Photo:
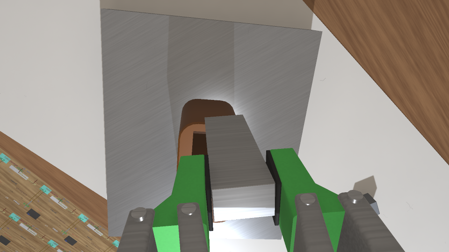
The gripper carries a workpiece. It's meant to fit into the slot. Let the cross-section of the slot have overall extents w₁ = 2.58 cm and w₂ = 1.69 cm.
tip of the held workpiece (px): (224, 126)
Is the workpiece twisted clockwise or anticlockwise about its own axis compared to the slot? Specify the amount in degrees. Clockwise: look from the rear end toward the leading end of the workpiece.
9° anticlockwise
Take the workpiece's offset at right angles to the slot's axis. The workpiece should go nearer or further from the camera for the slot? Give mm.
Further, 11 mm.
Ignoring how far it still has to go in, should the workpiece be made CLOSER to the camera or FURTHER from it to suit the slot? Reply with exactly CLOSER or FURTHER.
FURTHER
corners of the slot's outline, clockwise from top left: (193, 131), (235, 133), (232, 157), (191, 155)
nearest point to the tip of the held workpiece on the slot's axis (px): (213, 145)
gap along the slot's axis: 2 mm
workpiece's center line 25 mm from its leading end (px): (228, 143)
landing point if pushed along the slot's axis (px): (224, 125)
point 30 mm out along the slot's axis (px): (216, 167)
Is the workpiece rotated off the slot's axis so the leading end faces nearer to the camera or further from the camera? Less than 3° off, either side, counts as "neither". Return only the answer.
neither
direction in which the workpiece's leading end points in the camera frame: [-0.09, -0.34, 0.93]
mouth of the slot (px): (213, 144)
